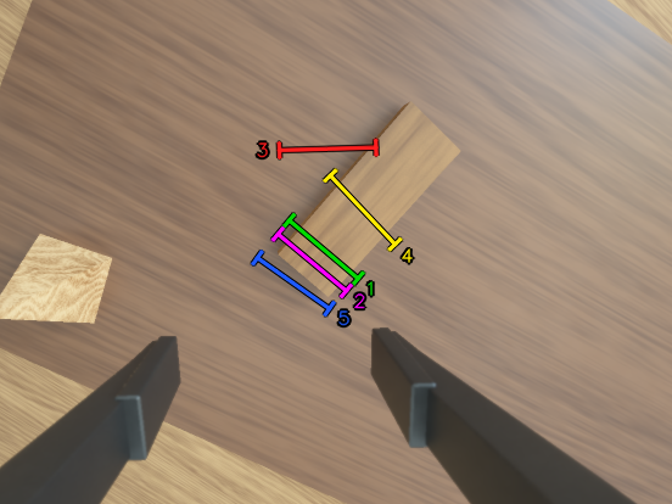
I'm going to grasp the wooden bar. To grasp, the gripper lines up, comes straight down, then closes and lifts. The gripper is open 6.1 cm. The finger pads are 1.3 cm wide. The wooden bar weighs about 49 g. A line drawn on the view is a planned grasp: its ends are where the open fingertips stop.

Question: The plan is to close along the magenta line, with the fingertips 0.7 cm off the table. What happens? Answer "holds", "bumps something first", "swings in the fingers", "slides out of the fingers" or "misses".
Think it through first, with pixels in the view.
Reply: Open fingertips: (277, 234) and (346, 290)
Way in: clear.
The fingers overlap it by 0.8 cm from their tips.
Width at the pads: 4.4 cm
Once gripped, the pads press on it head-on.
Weight: about 49 g
Center of mass: (365, 203), 5.2 cm horizontally from the middle of where it's gripped
The pads can hold that.
Answer: holds
